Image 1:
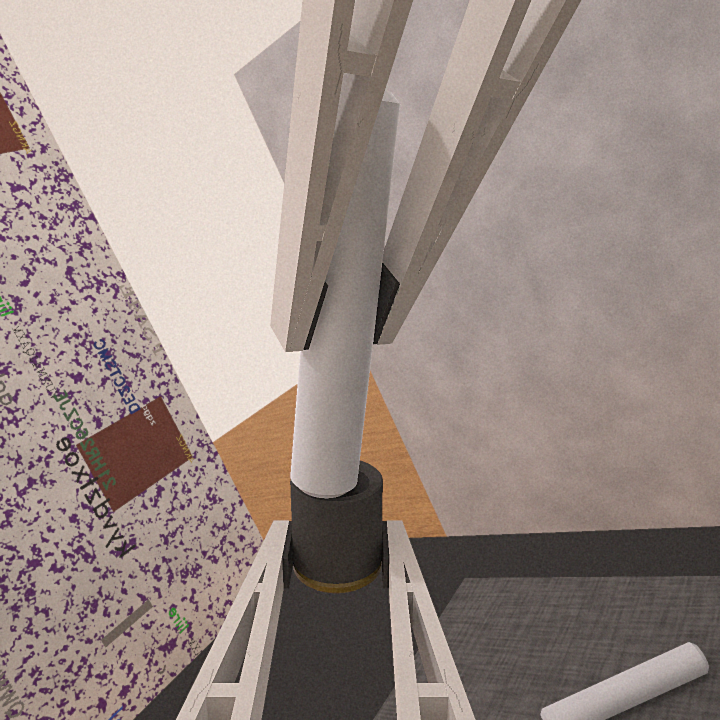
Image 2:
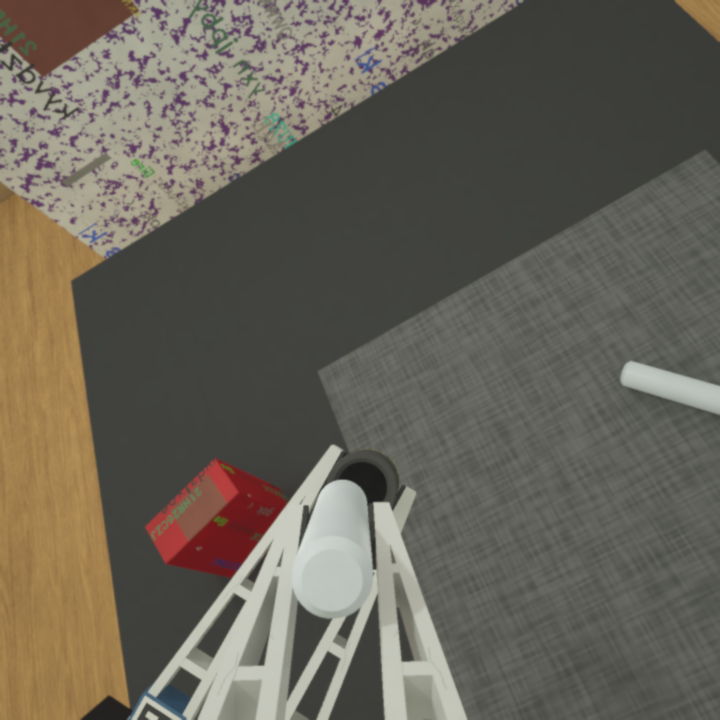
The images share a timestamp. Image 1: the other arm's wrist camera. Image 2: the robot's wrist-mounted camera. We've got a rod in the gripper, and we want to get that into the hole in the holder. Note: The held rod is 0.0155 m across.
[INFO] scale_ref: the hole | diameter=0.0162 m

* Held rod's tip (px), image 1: [323, 485]
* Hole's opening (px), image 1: [336, 477]
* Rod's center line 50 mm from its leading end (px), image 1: [343, 273]
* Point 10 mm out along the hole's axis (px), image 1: [336, 440]
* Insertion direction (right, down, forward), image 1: [0.00, 0.95, 0.32]
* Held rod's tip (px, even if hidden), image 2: [342, 503]
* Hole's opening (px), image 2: [361, 487]
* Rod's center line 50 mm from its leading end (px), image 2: [337, 538]
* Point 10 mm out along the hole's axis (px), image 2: [359, 490]
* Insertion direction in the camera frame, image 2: [0.09, 0.10, 0.99]
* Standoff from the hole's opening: 2.0 mm
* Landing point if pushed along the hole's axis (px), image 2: [343, 503]
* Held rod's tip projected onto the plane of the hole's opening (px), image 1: [323, 492]
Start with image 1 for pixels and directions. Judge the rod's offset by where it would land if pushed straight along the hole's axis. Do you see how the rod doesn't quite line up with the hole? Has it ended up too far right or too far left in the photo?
It's ended up too far left.
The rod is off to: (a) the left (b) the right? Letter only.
a
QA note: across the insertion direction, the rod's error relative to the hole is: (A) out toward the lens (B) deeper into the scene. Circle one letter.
A
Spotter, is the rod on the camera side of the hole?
Yes
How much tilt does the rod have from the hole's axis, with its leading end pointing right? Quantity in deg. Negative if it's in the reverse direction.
-6
